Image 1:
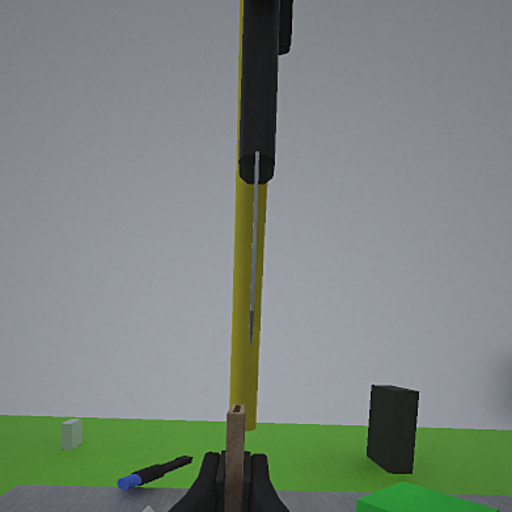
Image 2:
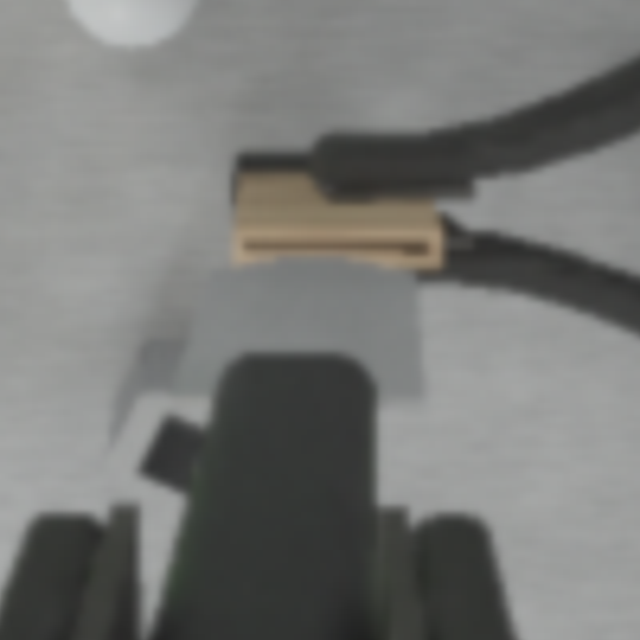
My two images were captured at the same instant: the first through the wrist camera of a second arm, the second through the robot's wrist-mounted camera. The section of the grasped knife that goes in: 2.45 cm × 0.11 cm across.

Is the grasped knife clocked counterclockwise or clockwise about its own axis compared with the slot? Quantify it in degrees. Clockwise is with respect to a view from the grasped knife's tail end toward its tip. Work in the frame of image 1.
0°
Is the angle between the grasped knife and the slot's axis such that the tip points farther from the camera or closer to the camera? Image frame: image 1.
closer
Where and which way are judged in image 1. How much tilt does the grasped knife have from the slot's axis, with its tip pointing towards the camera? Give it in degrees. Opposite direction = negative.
2
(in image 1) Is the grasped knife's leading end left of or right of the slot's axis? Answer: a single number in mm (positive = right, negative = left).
3.8
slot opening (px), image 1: [237, 408]
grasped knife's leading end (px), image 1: [250, 343]
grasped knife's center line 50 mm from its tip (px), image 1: [255, 190]
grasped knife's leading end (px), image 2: [316, 259]
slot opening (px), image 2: [337, 246]
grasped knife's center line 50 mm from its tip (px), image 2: [299, 387]
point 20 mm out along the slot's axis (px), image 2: [340, 285]
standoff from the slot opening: 21.2 mm
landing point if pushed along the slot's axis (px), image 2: [316, 219]
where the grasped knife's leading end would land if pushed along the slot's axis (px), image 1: [248, 408]
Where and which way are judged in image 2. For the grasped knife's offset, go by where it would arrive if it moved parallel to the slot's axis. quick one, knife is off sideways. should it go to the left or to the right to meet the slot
to the right
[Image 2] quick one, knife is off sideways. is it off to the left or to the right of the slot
to the left
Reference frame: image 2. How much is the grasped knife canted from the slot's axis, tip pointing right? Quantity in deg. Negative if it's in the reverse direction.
2
